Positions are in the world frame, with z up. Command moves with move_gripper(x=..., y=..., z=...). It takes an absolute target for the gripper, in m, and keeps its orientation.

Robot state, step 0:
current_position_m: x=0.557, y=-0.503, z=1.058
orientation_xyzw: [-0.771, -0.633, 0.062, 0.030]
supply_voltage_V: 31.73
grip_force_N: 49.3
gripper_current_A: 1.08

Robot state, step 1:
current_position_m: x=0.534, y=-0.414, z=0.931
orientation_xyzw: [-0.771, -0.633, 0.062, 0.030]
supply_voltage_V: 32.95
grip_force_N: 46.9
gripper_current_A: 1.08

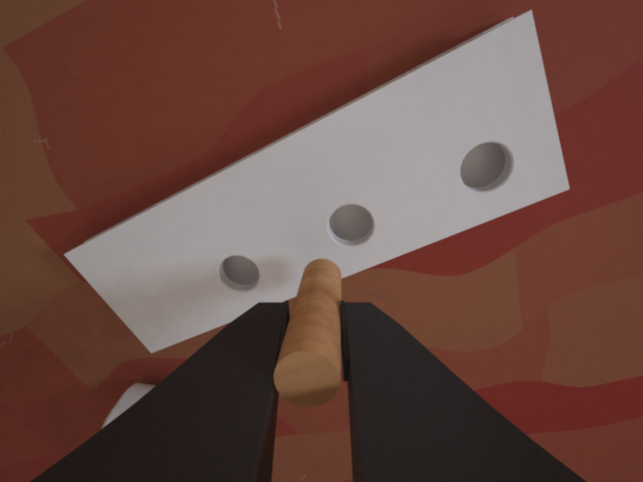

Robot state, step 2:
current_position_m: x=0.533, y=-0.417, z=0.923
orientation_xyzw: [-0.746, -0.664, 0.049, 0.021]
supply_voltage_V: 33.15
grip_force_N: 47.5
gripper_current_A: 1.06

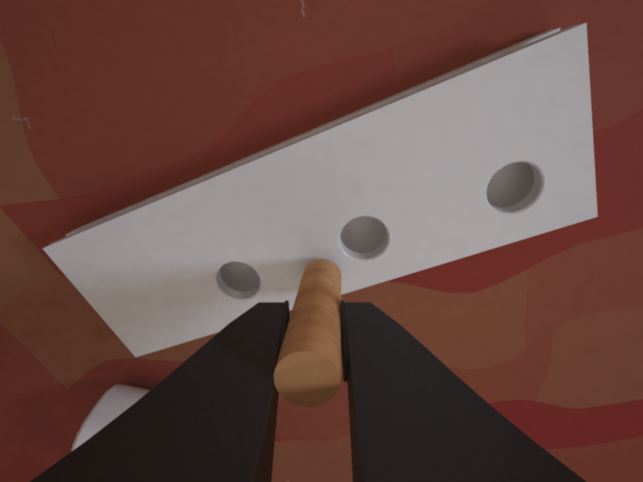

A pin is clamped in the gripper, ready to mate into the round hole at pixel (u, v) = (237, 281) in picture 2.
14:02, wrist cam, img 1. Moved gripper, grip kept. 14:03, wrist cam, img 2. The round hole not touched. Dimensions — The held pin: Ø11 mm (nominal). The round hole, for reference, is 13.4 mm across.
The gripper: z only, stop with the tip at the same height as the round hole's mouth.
move_gripper(x=0.533, y=-0.417, z=0.921)
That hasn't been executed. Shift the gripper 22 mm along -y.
move_gripper(x=0.533, y=-0.439, z=0.923)
